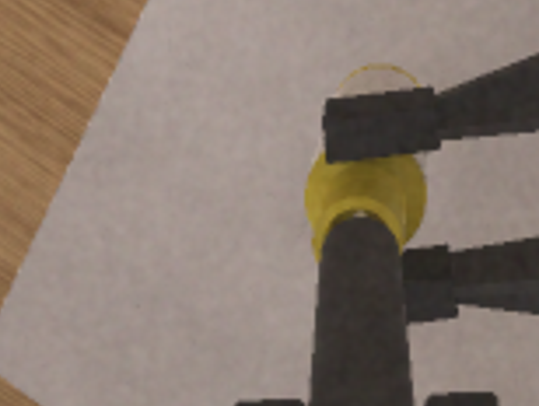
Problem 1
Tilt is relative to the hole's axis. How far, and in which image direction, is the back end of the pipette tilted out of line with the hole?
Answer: 4.7° to the right

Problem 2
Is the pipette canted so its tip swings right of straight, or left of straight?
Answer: Left

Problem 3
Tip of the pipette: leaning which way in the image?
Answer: Left

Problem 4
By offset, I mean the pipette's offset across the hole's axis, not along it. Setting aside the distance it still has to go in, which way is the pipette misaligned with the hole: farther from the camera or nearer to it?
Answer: Nearer

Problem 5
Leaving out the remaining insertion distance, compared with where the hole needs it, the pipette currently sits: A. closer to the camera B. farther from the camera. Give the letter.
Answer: A

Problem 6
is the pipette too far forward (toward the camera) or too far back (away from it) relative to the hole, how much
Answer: too far forward, 6 mm
